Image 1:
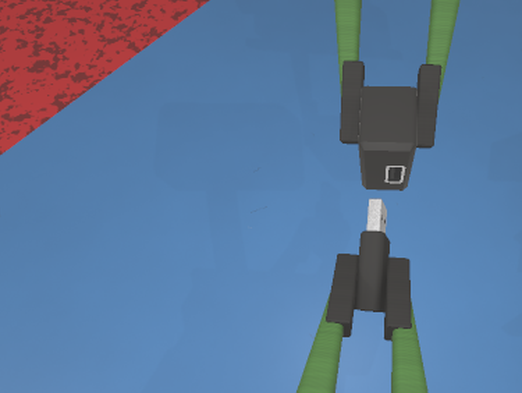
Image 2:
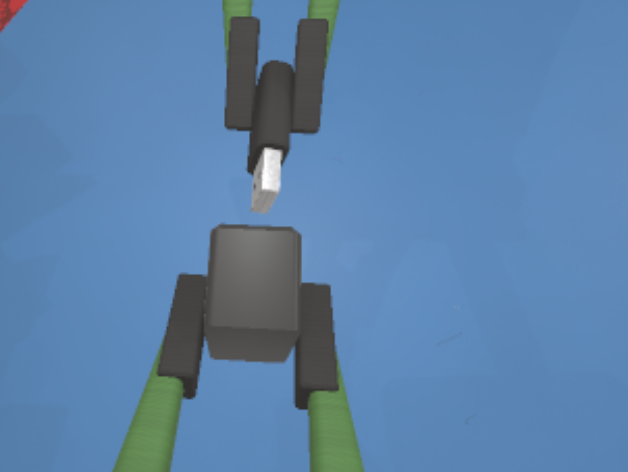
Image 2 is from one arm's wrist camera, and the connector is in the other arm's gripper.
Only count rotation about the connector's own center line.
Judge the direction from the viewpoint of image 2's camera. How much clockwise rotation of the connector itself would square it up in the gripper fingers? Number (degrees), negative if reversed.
-12
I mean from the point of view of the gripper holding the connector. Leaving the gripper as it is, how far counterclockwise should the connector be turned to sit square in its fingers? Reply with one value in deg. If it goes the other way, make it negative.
-12
